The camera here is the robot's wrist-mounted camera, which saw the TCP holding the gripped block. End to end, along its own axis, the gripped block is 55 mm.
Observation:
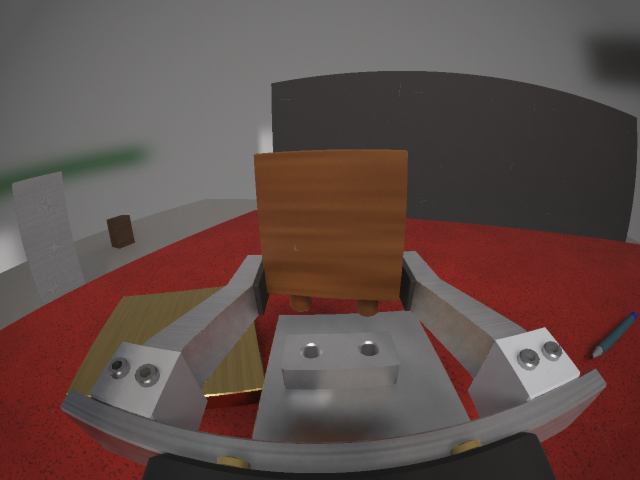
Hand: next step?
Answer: Turn the gripped block 11° counterclockwise, as seen from its tail end. Move the gripped block 2.8 mm right and 2.8 mm away from the camera. Then slide it straight in.
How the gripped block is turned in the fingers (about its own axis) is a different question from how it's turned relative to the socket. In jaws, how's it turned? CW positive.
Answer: +11°
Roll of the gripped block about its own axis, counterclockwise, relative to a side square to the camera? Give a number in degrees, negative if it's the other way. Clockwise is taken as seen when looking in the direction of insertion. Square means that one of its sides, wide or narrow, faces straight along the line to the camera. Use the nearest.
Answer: -8
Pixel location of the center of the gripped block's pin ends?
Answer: (333, 309)
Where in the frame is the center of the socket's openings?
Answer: (340, 350)
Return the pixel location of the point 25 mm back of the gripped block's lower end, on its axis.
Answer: (333, 245)
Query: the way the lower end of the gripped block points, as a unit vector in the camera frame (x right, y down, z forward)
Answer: [0.03, 0.95, 0.31]
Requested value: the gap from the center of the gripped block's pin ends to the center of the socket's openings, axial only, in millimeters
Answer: 22.4
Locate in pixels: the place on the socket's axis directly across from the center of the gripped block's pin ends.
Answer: (341, 305)
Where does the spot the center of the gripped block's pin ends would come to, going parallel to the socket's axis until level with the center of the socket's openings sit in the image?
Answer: (333, 354)
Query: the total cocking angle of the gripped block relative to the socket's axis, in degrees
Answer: 0
